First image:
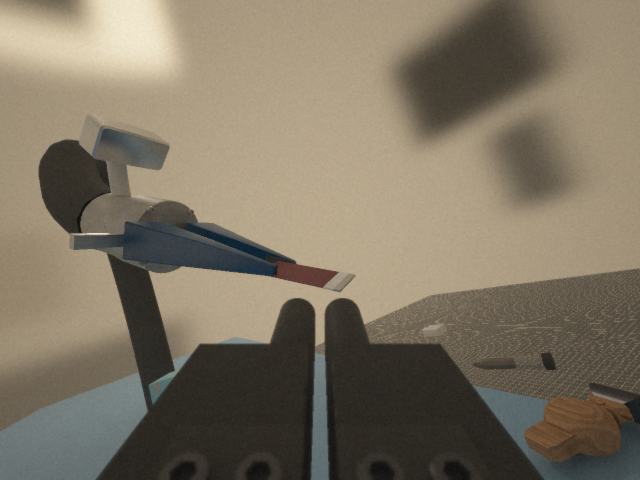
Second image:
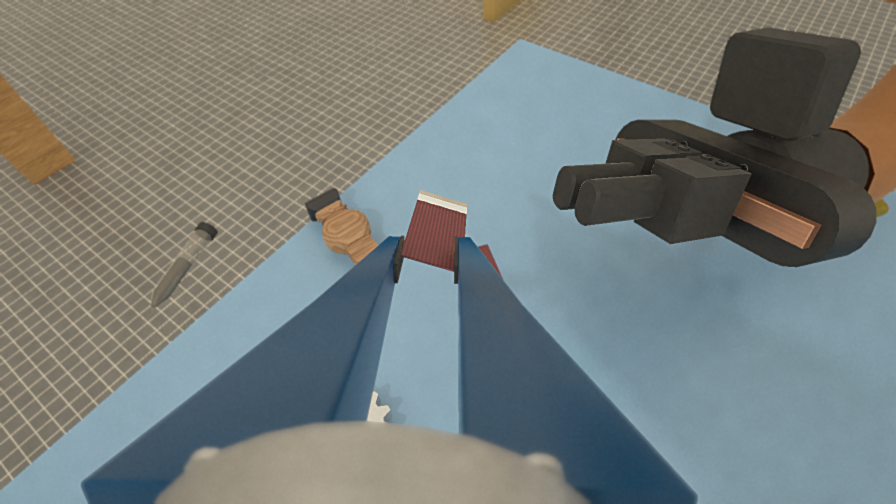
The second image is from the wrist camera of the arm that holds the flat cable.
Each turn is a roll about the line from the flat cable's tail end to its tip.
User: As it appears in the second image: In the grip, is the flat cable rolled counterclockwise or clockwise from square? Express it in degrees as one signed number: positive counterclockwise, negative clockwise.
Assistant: -17
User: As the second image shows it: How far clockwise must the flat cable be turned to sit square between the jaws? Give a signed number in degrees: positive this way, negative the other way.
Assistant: -17
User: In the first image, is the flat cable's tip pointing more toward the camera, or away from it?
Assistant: Toward
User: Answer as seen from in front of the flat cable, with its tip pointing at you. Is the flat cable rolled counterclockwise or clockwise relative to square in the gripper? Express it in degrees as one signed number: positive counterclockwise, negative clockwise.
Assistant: 17
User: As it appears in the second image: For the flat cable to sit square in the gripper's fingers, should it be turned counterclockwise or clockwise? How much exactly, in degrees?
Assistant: Counterclockwise, 17°
